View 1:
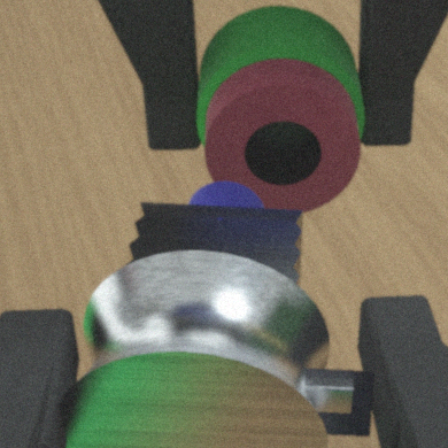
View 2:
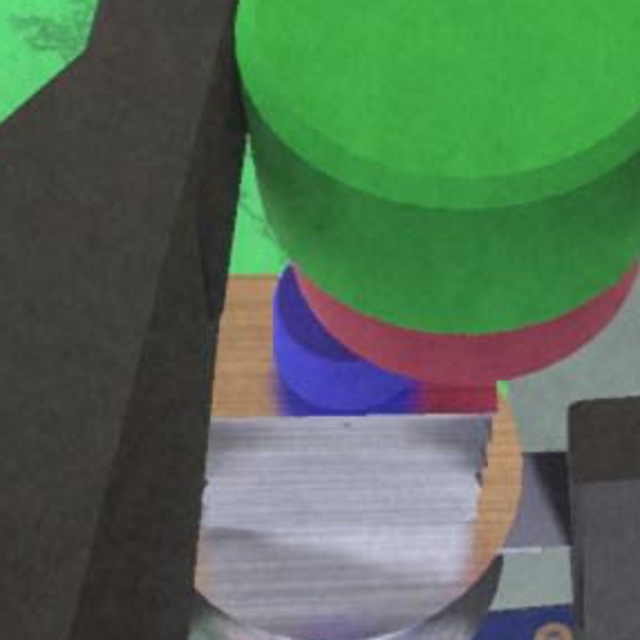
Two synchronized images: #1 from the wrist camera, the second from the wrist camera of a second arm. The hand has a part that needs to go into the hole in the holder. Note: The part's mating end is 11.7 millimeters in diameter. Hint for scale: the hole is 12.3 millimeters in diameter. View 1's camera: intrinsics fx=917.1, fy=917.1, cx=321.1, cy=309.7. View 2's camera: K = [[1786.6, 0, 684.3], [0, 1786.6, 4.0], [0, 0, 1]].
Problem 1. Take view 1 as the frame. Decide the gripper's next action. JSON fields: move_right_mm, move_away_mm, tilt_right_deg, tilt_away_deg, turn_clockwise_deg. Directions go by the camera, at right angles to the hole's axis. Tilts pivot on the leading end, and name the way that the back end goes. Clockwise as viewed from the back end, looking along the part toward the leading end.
{"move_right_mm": 8.8, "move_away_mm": -1.9, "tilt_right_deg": 5, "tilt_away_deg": 0, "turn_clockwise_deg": 0}
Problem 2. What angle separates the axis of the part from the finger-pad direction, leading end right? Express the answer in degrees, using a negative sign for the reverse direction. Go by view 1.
+7
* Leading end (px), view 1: (227, 211)
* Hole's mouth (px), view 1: (283, 154)
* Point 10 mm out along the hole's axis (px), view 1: (285, 192)
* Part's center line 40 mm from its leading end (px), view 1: (196, 420)
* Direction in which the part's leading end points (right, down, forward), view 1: [0.02, -0.70, 0.72]
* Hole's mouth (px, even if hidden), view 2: (469, 227)
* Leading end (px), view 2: (351, 297)
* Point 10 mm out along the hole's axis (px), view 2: (469, 301)
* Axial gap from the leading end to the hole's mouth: 11.9 mm
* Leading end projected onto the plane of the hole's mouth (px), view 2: (343, 208)
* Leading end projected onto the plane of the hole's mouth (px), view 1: (227, 164)
